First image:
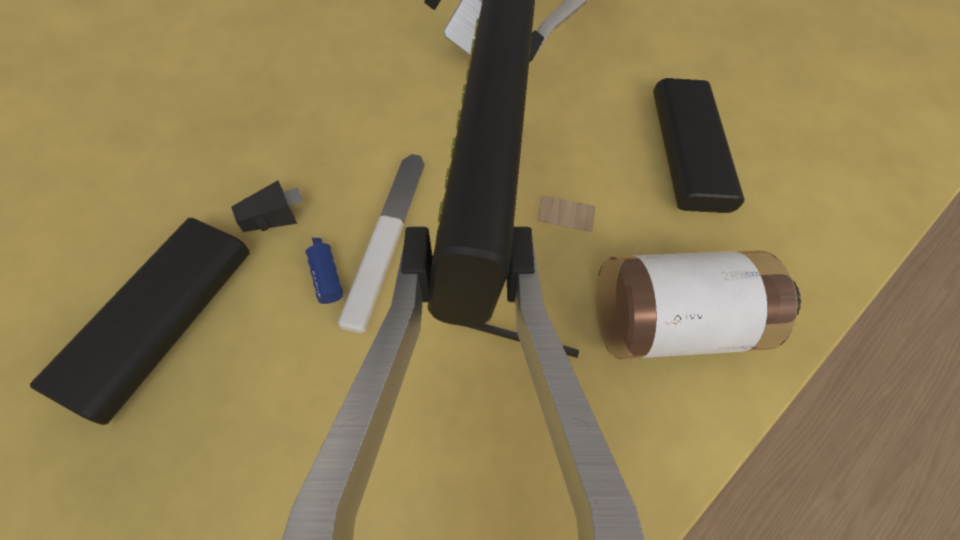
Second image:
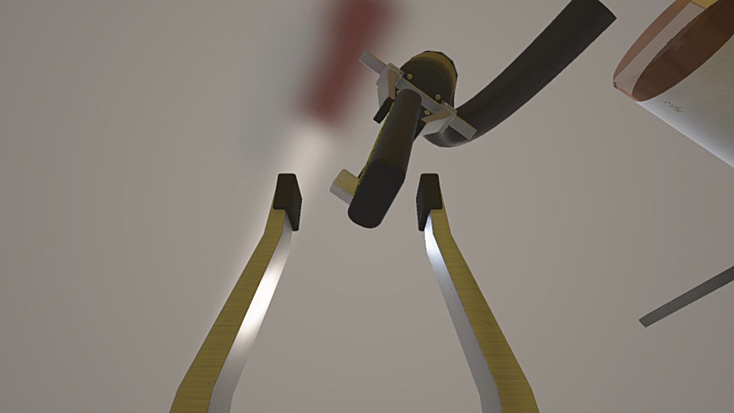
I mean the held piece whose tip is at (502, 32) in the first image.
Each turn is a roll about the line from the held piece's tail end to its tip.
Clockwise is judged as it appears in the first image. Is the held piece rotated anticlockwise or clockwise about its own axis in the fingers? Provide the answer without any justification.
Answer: Clockwise

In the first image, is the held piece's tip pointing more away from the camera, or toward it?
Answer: Away

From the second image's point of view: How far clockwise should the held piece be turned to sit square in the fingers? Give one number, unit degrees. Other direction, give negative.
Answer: +8

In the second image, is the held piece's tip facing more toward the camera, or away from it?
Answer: Toward

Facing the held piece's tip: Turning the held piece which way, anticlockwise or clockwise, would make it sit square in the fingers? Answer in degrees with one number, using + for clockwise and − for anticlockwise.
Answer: +8
